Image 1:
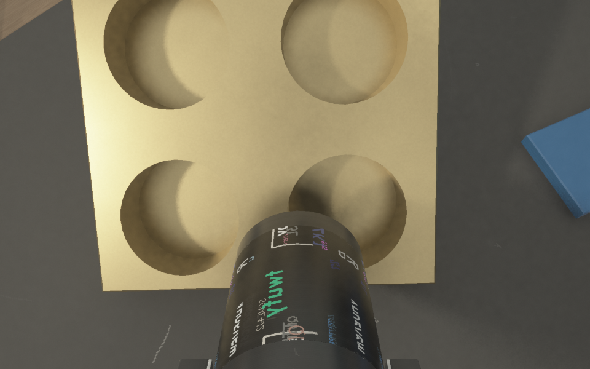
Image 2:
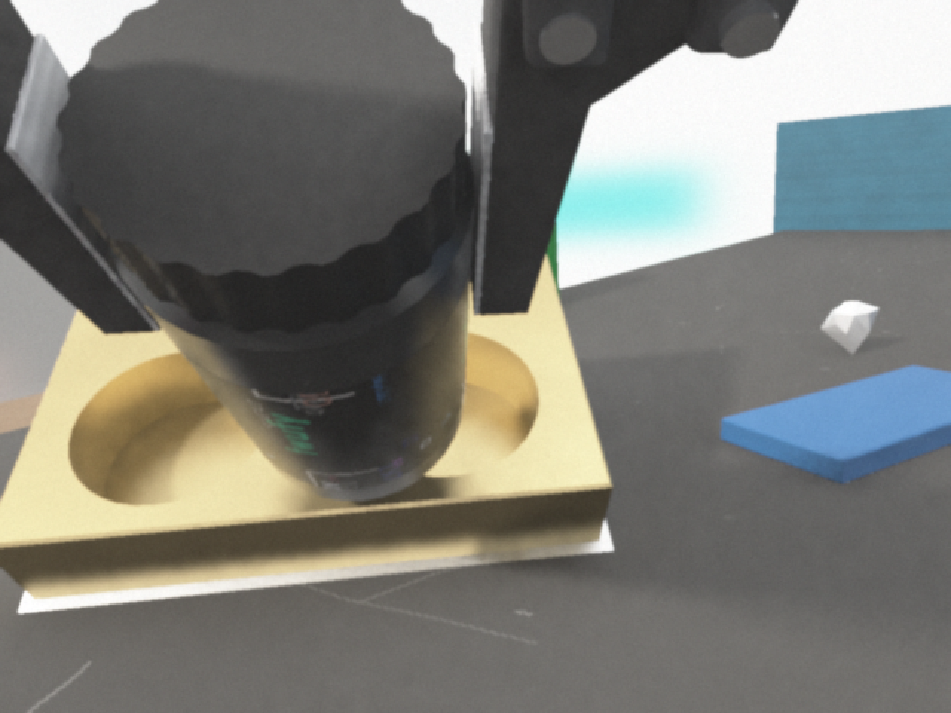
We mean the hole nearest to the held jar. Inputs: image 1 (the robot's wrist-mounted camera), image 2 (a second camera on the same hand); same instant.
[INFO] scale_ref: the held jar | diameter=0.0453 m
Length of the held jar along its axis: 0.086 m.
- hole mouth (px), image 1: [346, 214]
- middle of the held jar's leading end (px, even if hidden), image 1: [299, 261]
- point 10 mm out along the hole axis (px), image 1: [349, 220]
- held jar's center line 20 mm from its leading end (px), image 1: [299, 299]
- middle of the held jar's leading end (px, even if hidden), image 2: [359, 399]
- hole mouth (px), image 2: [444, 397]
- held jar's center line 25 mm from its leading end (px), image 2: [343, 349]
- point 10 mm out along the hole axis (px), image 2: [443, 369]
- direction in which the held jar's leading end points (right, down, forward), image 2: [-0.03, 0.42, 0.91]
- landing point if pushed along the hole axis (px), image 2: [368, 446]
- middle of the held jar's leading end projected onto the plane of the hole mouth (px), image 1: [299, 247]
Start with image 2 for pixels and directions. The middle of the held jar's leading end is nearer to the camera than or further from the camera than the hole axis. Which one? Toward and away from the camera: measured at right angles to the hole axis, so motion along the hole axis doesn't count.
nearer
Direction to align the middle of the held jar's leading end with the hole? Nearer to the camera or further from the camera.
further
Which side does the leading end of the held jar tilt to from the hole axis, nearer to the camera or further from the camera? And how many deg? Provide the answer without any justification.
18 degrees further
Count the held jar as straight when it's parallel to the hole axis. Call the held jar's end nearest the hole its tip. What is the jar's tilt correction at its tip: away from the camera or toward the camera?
The tip needs 18° toward the camera.
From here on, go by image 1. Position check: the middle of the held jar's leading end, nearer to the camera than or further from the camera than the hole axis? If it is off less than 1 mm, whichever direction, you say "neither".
further
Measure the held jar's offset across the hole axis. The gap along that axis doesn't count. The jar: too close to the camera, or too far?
Too far
